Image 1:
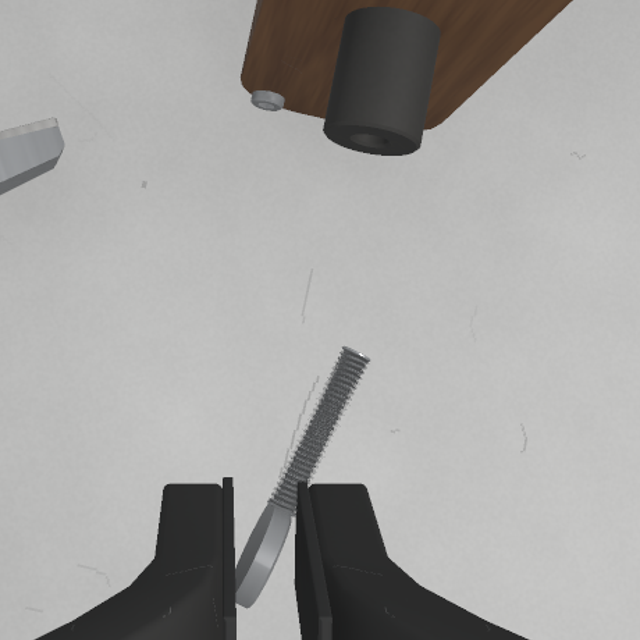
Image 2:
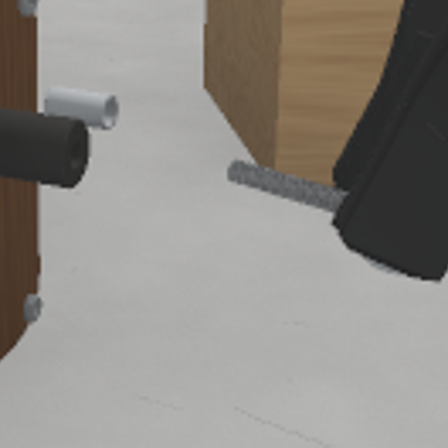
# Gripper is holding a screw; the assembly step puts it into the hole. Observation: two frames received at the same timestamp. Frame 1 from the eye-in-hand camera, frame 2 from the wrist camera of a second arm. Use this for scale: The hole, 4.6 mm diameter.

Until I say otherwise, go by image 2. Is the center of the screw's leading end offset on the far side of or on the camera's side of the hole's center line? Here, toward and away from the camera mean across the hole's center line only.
far side

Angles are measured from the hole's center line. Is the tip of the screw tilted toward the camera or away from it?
away

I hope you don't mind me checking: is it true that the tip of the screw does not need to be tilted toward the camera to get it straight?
No

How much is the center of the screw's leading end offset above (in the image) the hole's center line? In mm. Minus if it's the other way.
1.4

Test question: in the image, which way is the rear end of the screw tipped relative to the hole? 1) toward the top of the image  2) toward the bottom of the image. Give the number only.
2
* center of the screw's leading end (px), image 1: (356, 352)
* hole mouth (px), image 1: (370, 141)
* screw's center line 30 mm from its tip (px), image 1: (247, 578)
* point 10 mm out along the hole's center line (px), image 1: (356, 215)
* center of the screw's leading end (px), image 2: (232, 169)
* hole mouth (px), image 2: (77, 154)
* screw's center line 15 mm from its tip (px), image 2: (318, 195)
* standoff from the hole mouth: 27.0 mm
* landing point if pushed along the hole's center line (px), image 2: (84, 147)
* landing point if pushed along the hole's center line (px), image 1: (395, 145)

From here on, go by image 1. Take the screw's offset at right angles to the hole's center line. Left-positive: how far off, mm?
-3.1 mm

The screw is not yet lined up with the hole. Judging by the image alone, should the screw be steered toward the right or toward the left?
Toward the left
